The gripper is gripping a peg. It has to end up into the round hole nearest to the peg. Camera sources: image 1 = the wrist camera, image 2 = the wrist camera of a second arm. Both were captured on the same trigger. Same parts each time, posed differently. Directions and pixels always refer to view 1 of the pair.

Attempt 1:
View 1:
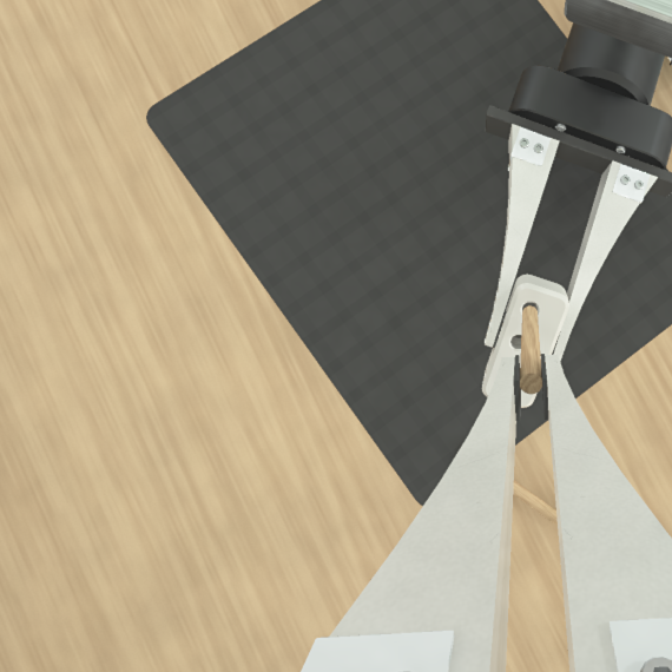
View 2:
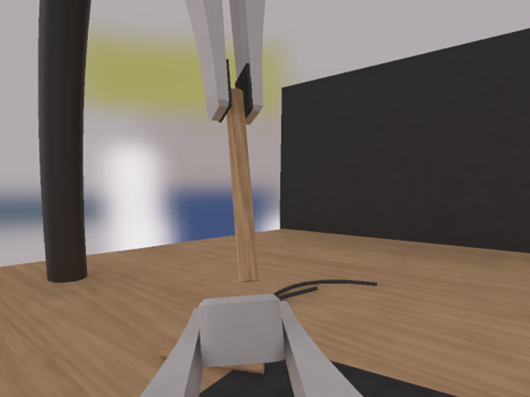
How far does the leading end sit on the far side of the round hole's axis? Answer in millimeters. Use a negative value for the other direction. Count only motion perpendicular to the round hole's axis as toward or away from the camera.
0.0

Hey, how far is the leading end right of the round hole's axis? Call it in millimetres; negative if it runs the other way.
0.0

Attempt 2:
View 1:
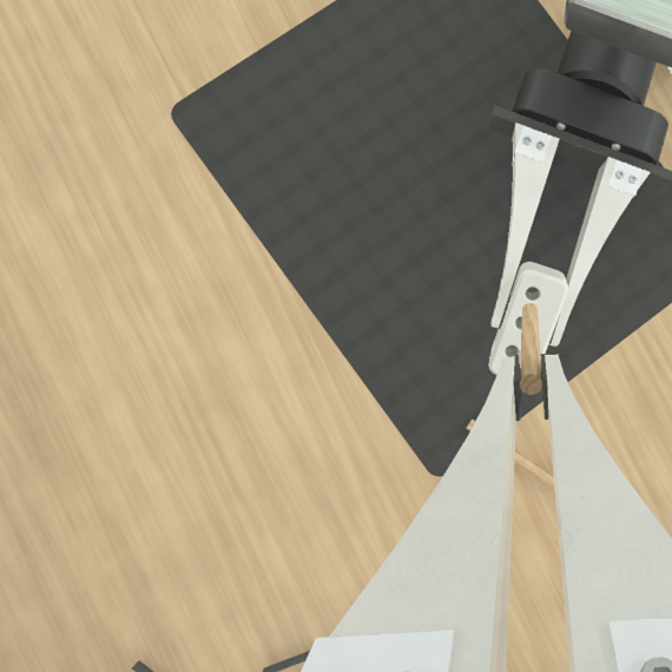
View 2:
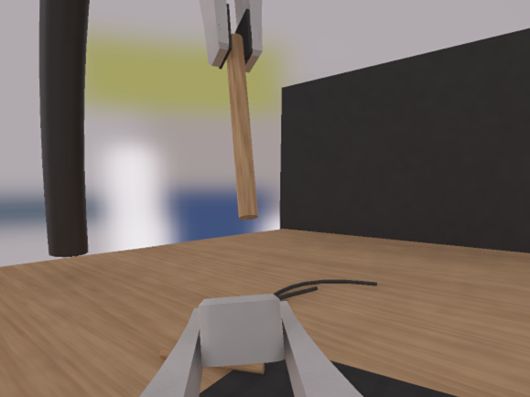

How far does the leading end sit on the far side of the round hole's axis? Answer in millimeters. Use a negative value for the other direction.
-0.6

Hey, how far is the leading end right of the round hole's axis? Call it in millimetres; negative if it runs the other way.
-1.6

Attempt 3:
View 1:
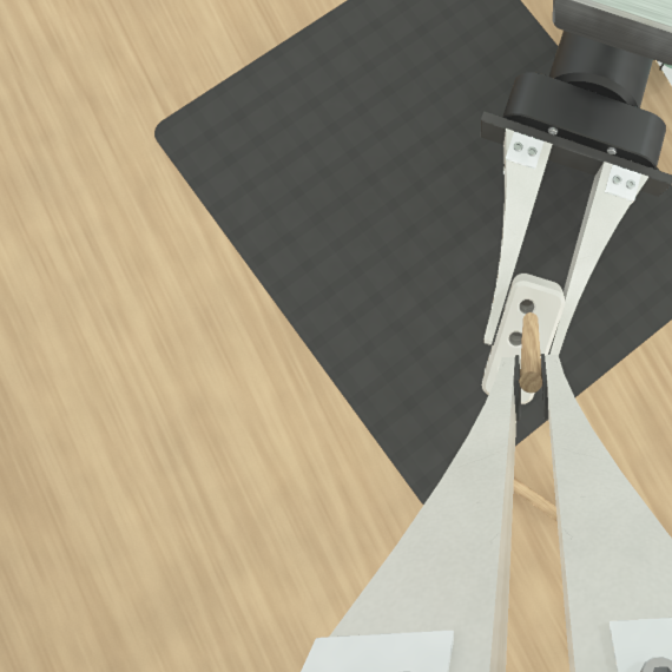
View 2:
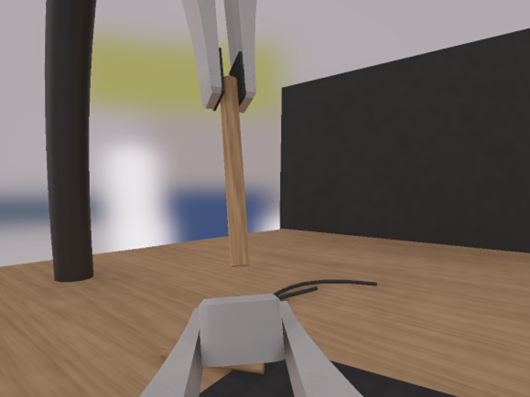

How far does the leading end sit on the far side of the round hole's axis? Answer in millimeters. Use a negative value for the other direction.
3.2

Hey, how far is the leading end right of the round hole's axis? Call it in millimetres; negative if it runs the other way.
1.9
